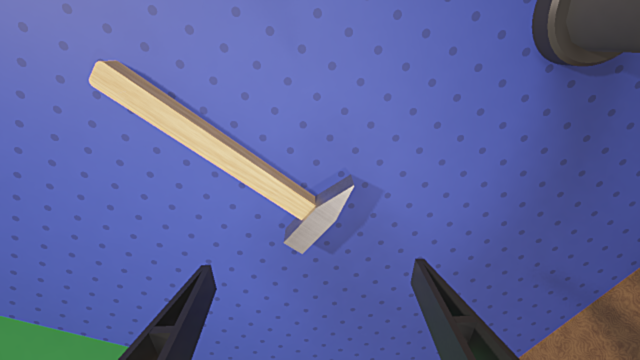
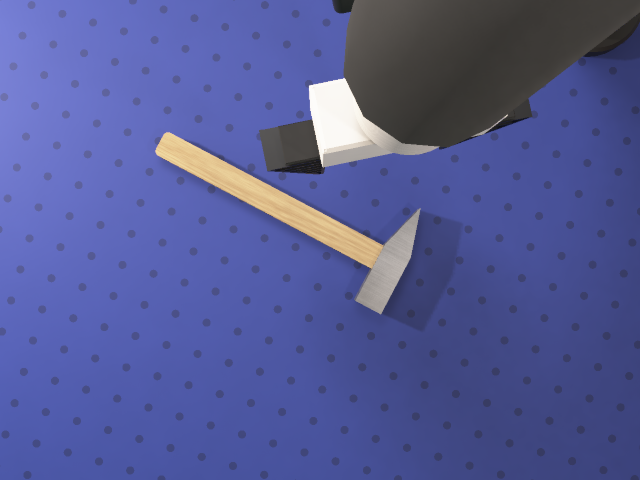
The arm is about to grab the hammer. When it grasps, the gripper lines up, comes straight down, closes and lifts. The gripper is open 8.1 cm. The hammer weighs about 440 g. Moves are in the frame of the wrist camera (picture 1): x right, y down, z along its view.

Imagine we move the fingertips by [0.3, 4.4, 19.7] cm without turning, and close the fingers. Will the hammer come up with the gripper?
No
